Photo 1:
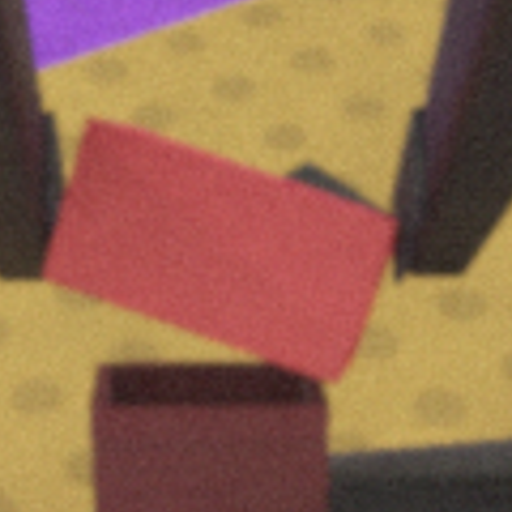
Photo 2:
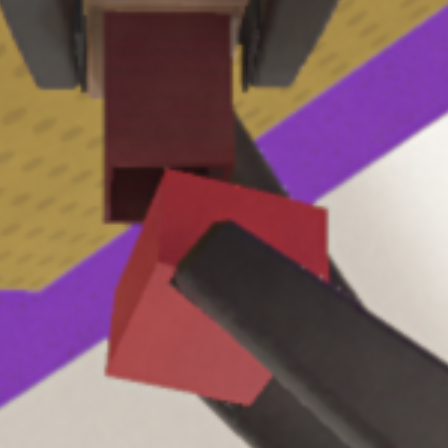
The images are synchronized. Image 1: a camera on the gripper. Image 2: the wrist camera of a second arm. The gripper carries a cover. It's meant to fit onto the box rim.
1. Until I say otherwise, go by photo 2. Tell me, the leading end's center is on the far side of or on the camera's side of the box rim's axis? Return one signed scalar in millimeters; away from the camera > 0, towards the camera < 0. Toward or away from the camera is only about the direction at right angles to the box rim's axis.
1
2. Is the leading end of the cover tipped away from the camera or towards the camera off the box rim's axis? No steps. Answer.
away
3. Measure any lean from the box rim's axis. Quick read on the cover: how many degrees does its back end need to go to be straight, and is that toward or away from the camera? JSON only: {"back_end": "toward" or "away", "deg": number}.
{"back_end": "away", "deg": 19.1}
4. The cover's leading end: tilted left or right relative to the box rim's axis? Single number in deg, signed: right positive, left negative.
4.5
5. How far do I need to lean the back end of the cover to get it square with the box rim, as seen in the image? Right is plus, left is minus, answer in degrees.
4.5°
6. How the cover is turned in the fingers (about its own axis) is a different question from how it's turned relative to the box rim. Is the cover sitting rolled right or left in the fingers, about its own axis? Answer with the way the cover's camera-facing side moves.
right
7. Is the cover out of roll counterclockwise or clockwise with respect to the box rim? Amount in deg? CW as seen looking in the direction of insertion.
clockwise, 11.6°
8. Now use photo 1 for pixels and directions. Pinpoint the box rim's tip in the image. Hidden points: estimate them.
(208, 383)
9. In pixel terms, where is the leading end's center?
(207, 323)
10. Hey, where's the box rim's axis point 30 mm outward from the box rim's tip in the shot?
(206, 116)
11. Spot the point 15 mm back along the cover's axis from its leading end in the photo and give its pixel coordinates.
(250, 189)
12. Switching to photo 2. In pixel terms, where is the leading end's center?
(213, 251)
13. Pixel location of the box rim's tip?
(164, 196)
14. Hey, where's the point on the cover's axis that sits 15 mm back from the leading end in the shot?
(209, 330)
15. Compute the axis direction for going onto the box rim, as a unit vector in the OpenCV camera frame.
[-0.01, -0.98, 0.19]
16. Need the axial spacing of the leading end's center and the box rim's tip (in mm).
9 mm
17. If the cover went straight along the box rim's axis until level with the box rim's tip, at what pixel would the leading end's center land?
(212, 196)
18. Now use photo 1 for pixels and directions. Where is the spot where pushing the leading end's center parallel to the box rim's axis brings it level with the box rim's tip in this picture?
(208, 402)
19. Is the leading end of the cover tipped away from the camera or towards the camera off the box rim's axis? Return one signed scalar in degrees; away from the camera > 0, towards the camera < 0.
-6.8
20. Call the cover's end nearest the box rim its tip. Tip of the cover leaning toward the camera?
Yes
